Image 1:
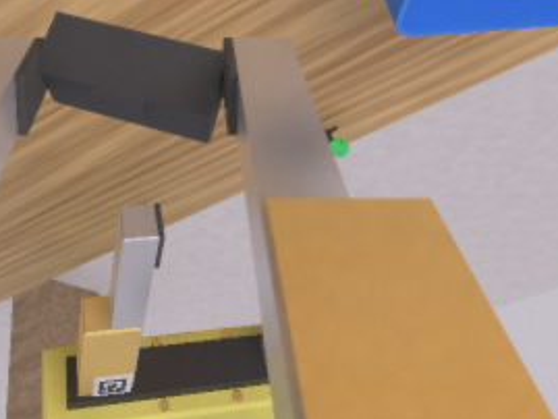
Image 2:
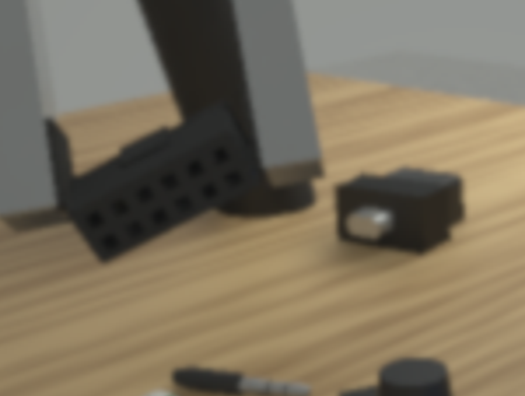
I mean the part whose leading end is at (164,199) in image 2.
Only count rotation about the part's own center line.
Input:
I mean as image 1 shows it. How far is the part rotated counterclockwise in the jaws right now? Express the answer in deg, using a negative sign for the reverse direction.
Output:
-17
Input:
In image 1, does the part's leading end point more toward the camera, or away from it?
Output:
Away
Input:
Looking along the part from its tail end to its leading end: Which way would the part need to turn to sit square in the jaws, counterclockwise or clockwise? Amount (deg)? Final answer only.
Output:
17 deg counterclockwise
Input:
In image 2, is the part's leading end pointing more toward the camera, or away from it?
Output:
Toward
